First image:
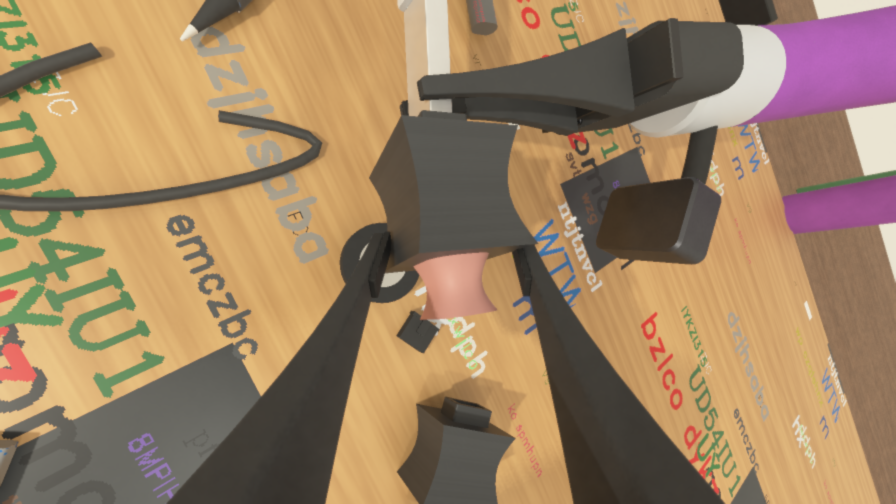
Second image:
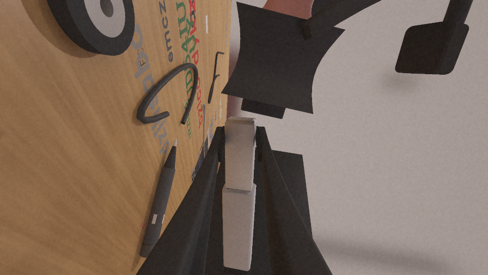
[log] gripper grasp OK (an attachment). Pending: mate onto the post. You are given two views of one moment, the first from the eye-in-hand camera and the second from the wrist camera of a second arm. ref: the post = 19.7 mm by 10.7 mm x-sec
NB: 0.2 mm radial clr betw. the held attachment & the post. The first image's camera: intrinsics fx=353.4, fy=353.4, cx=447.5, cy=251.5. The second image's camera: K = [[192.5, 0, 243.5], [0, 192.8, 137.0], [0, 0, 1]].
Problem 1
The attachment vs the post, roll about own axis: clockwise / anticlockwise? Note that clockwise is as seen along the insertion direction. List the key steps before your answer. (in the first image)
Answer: Across its leading end, its midline runs from (409, 128) to (452, 131)
Matched to the post, that would run from (411, 126) to (451, 132)
So it's rolled about 8° anticlockwise
=> anticlockwise
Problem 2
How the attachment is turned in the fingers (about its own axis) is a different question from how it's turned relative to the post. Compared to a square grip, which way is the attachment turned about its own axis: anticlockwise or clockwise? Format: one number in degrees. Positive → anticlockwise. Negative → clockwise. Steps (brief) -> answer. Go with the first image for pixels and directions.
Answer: Across its leading end, its midline runs from (409, 128) to (452, 131)
Square in the fingers, that would run from (409, 133) to (454, 126)
So it's rolled about 25° clockwise
=> -25
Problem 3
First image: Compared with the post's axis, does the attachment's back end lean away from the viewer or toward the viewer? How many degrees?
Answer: 10° toward
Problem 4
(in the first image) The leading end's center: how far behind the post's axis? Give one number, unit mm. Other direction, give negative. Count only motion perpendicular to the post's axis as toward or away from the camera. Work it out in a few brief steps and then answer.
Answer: The first image: leading end at (431, 129), post at (430, 129)
The second image: leading end at (261, 110), post at (241, 118)
Let g be the gap along the axis, d the offset away from the first image's camera, and s the offset to the right in the first image
s ≈ 0.5 mm
In the first image it looks 0.2 mm out along the axis: 0.96 g + 0.29 d = 0.2
In the second image it looks 13.2 mm across the axis (right is positive): -0.94 d + 0.35 s = 13.2
Solving: g = 4.4 mm, d = -13.9 mm
=> -13.9
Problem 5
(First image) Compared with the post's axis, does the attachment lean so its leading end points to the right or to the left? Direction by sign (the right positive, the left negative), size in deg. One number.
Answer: -5
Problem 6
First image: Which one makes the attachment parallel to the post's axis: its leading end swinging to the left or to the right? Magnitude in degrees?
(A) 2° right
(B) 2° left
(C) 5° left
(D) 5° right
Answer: D
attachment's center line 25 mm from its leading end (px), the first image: (440, 190)
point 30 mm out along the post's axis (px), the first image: (433, 199)
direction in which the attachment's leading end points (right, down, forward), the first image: [-0.14, -0.98, 0.13]
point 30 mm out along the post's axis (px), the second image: (242, 70)
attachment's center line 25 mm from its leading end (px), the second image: (271, 72)
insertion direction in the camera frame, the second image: [-0.03, 0.92, 0.39]
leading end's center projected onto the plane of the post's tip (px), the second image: (260, 117)
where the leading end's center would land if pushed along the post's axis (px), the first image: (431, 118)
